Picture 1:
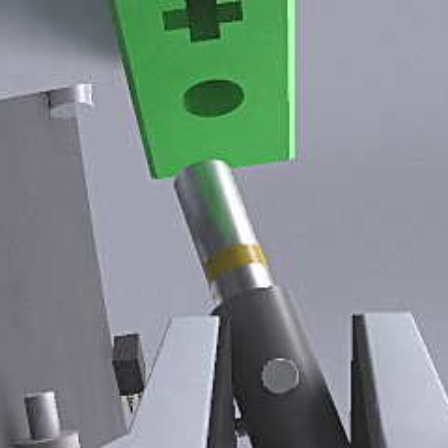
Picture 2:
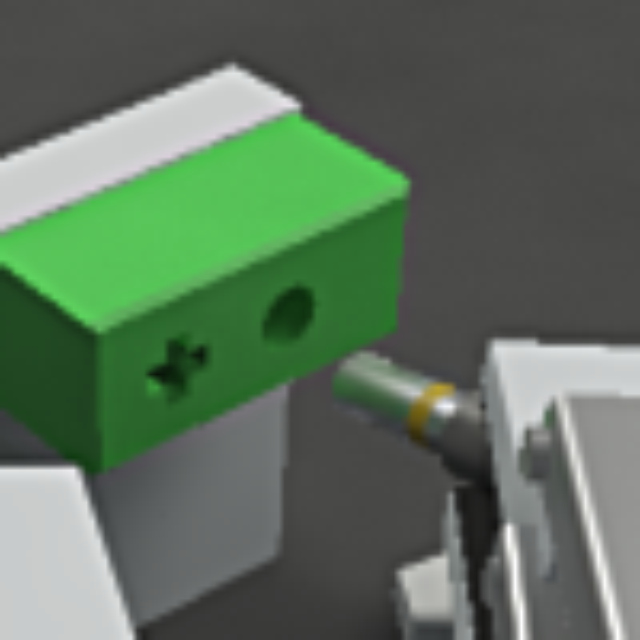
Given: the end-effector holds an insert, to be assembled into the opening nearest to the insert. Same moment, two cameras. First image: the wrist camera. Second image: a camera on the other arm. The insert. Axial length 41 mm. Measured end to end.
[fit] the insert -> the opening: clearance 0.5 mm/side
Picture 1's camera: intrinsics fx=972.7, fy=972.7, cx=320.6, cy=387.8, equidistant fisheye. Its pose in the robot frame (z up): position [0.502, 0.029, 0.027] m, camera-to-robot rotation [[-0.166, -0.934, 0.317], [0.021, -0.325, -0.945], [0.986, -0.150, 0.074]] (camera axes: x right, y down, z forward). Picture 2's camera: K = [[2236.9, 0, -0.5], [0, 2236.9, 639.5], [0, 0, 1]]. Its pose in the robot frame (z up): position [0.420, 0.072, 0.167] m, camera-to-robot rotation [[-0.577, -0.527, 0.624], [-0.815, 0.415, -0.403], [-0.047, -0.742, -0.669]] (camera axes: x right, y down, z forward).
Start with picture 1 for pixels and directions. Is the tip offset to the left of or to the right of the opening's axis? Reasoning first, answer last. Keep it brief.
Tip at [200, 175], opening at [213, 98]
Gap along the axis ≈ 10.8 mm
Pushed straight in, it lands at [191, 101]
Its miss has a component of 21.9 px left
Scale that way ≈ 8.26 px/mm
Offset = 21.9 / 8.26 = 2.7 mm
=> left

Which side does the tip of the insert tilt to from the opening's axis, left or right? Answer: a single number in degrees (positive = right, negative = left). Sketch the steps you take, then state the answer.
Tip at [200, 175]
30 mm back along its center line: [287, 409]
If it were straight, that would be at [235, 421]
The difference has a component of 53.5 px right
At about 9.61 px/mm, that's 53.5 / 9.61 = 5.6 mm
Its back end leans asin(5.6 / 30) = 11° that way, so its tip points left
=> -11

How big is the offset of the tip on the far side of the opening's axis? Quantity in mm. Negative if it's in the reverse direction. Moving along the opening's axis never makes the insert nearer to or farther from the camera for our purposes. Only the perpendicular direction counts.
0.0
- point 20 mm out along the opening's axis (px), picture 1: [233, 241]
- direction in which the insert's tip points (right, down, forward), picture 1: [-0.35, -0.89, 0.29]
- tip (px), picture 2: [353, 382]
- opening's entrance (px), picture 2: [288, 317]
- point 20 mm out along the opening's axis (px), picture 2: [415, 402]
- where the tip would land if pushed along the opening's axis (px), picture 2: [287, 338]

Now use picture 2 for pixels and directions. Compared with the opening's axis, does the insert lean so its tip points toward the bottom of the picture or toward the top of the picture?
down
